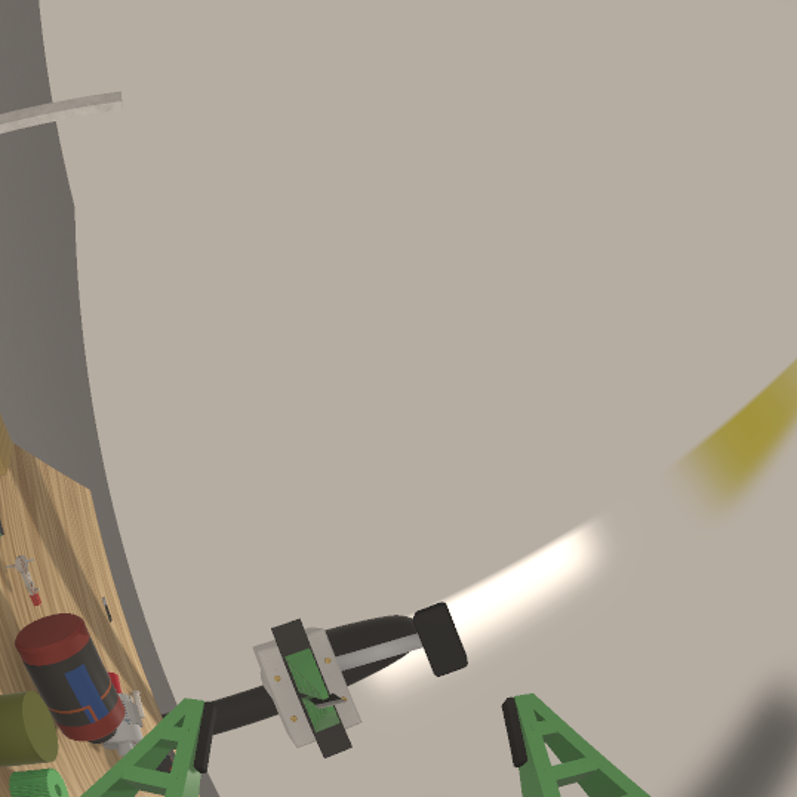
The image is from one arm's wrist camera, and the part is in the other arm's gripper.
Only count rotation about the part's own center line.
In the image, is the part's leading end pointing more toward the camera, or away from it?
toward
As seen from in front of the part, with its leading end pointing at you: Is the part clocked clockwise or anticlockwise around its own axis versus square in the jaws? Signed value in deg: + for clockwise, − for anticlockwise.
9
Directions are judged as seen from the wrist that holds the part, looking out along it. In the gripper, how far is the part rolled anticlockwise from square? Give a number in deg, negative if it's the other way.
9
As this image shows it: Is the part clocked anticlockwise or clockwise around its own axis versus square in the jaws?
clockwise
